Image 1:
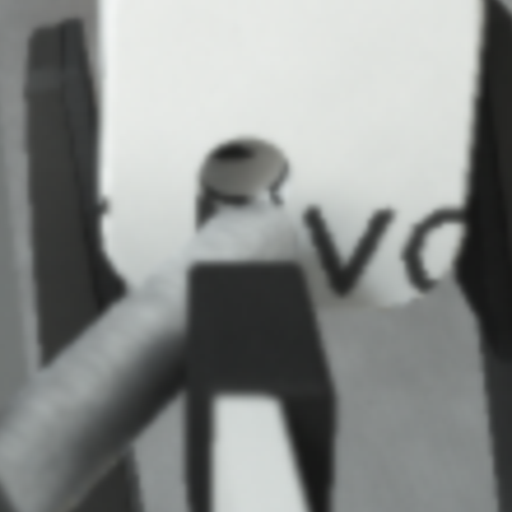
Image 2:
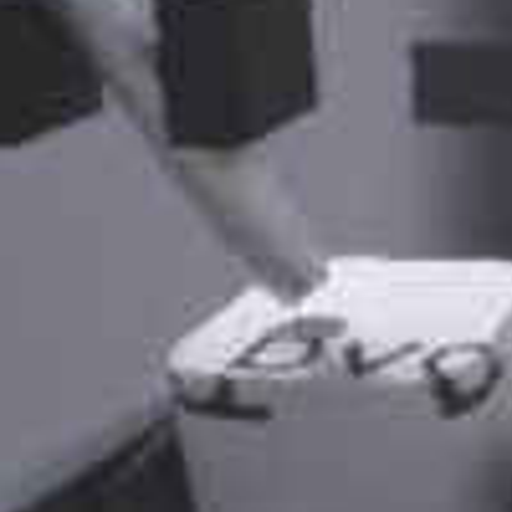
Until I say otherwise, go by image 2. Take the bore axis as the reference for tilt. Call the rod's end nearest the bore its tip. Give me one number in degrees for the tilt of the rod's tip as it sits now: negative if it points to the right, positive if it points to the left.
-32°
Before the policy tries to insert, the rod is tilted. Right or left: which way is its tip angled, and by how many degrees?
Right, 32 degrees
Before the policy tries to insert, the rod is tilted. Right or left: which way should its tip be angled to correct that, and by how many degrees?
Left, 32 degrees
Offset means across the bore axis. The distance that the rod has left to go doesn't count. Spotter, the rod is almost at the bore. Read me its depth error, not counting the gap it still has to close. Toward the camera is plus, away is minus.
+2.7 mm
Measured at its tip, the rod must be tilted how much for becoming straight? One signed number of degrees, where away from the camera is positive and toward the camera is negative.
+15°
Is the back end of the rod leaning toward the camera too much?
No
